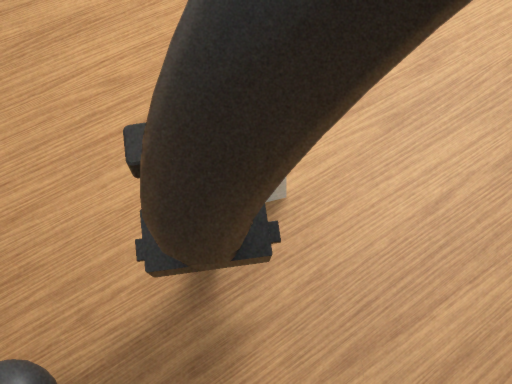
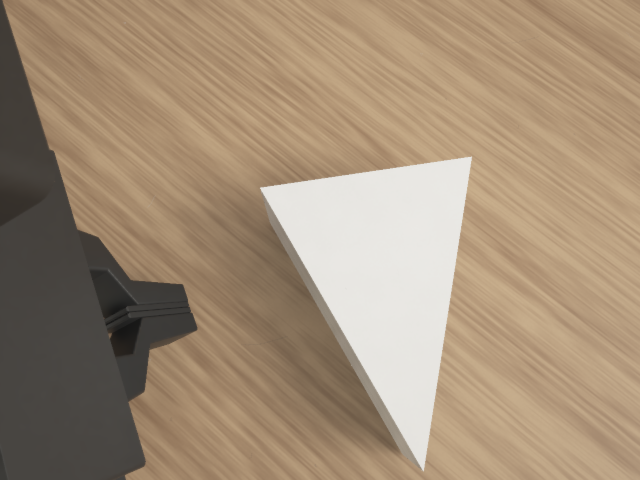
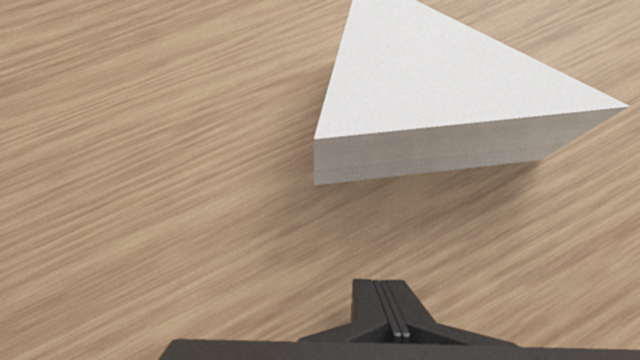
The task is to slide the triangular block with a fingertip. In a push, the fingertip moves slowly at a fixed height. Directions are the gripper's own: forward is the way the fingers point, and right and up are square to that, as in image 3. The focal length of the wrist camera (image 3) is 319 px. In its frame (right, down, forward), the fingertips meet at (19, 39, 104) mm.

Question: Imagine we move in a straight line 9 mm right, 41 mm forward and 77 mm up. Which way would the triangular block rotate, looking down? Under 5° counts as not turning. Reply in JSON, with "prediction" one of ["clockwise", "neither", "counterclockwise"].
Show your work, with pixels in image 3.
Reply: The push goes from (377, 299) to (390, 80).
In image 3, it goes mostly up.
The center of mass is at (413, 102). Projected to the push's height, it's at (406, 117).
The push's line passes left of the center of mass.
Pushing up, left of the center of mass, turns it clockwise.
Answer: {"prediction": "clockwise"}

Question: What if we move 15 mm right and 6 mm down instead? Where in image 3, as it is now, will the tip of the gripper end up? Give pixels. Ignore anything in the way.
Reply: (423, 316)
